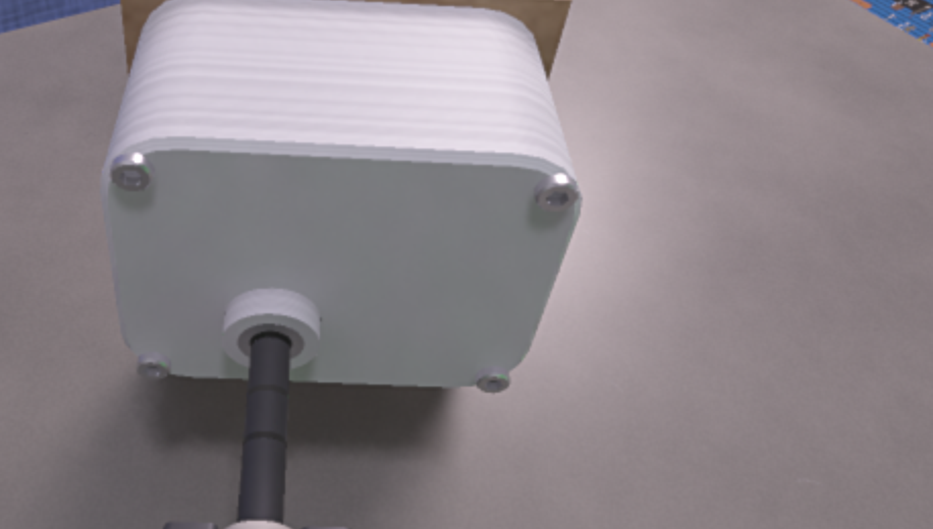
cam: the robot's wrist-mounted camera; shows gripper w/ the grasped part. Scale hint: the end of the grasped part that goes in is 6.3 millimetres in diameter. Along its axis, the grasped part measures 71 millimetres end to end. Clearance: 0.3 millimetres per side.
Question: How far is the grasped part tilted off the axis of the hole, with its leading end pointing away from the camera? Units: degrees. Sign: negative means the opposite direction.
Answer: -1
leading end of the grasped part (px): [270, 344]
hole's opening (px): [270, 343]
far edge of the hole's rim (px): [270, 355]
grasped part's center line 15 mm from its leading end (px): [265, 432]
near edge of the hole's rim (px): [271, 330]
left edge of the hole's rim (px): [249, 342]
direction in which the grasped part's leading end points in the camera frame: [0.01, -0.66, 0.75]
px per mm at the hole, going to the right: 6.2
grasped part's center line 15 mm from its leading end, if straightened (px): [265, 431]
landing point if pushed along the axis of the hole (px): [271, 338]
